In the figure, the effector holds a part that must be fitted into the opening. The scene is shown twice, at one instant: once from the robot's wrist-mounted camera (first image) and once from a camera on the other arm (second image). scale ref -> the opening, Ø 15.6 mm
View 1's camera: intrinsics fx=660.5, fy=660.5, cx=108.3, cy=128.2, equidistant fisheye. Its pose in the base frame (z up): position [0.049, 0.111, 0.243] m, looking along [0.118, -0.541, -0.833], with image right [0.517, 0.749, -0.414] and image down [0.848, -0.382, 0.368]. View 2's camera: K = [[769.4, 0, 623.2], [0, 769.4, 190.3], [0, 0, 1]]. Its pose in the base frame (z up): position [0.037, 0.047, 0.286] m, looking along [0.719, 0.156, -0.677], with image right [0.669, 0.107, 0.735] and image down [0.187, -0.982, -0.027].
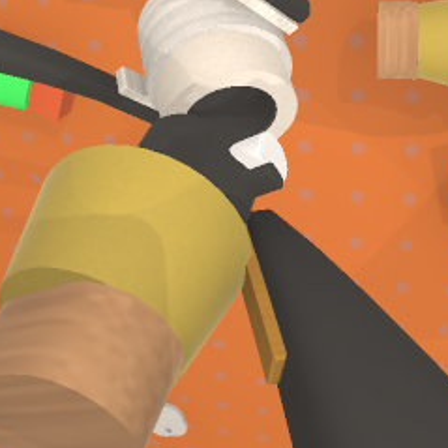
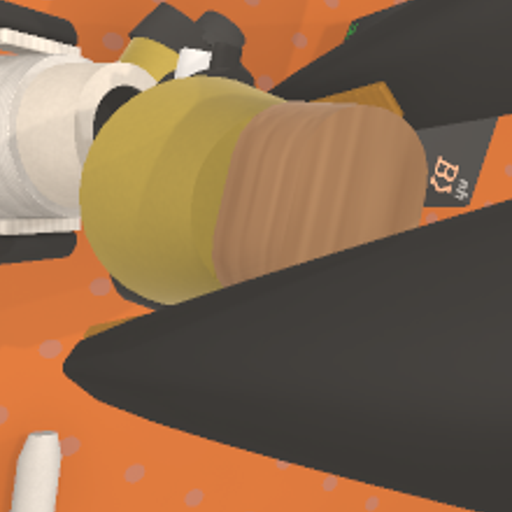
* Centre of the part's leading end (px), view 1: x=188, y=150
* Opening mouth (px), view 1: x=230, y=118
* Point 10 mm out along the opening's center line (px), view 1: x=242, y=165
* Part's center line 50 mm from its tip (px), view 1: x=58, y=389
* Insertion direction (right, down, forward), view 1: [-0.08, -0.77, 0.63]
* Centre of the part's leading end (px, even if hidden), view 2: x=136, y=179
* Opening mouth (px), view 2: x=130, y=135
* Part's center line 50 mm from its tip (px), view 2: x=329, y=213
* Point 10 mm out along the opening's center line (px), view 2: x=189, y=134
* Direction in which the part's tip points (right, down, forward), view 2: [-0.82, -0.09, 0.56]
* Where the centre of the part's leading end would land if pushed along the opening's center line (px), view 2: x=112, y=179
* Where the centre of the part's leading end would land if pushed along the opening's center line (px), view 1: x=184, y=132

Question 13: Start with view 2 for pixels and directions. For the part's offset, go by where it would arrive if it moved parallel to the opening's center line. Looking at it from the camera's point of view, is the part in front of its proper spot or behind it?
front

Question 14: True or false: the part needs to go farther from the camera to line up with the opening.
True

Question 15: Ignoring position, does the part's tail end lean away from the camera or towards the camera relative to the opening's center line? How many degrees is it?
Towards, 31 degrees

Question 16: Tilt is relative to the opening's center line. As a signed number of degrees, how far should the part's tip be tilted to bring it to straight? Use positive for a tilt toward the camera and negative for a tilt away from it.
+31°

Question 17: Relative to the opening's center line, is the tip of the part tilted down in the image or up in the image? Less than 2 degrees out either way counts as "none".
Up

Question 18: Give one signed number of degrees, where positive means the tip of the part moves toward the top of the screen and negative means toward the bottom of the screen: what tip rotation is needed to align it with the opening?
-4
